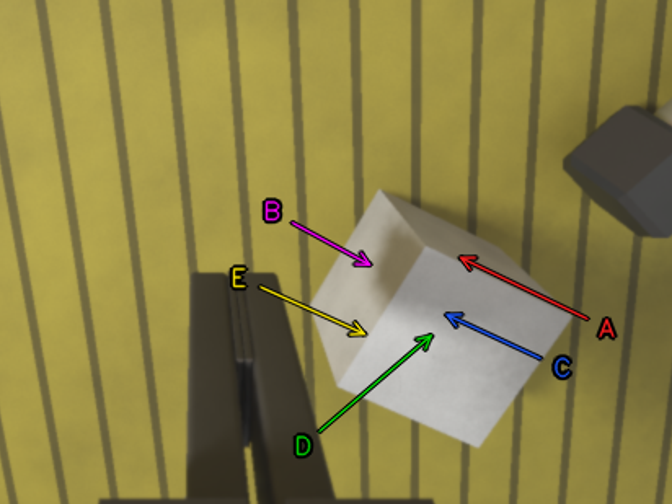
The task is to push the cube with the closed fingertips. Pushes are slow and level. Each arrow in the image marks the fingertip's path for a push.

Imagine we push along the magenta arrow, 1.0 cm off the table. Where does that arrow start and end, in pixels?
From (292, 222) to (369, 264)

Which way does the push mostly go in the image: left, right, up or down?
right

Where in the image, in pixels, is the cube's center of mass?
(425, 310)

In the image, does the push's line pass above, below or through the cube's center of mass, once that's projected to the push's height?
Through it

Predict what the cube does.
It slides along with almost no turn.
